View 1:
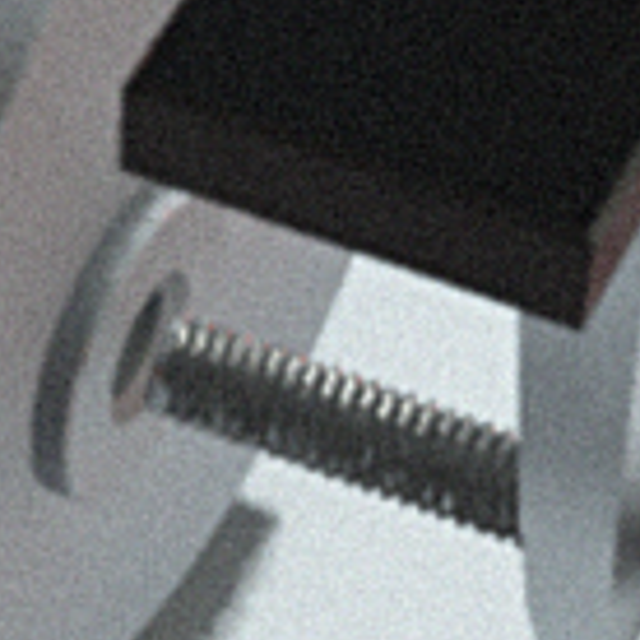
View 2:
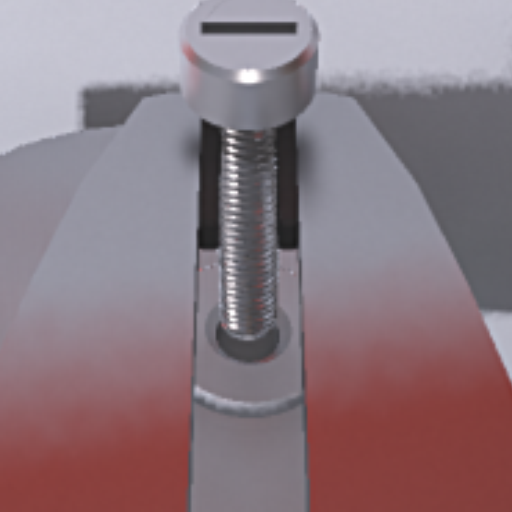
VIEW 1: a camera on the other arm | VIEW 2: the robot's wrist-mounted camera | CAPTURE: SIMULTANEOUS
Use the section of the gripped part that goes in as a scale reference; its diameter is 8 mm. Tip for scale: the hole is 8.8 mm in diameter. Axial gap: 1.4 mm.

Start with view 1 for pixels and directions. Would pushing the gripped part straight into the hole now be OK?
No. Swing the gripped part's tail end 2° down in the image and 3° closer to the camera, pivoting on its tip. Shift the gripped part 1 mm closer to the camera. Then push it straight in.
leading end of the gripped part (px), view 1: (167, 362)
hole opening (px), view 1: (150, 349)
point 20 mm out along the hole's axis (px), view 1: (402, 453)
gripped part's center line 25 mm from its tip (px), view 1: (494, 481)
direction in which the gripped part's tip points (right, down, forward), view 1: [-0.89, -0.36, 0.26]
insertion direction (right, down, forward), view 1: [-0.86, -0.40, 0.31]
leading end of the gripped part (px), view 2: (248, 318)
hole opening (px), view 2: (248, 328)
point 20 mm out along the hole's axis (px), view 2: (258, 234)
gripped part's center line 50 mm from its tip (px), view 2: (248, 36)
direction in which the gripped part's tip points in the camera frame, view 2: [0.00, 0.70, 0.71]
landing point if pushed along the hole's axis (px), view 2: (248, 324)
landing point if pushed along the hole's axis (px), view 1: (150, 355)
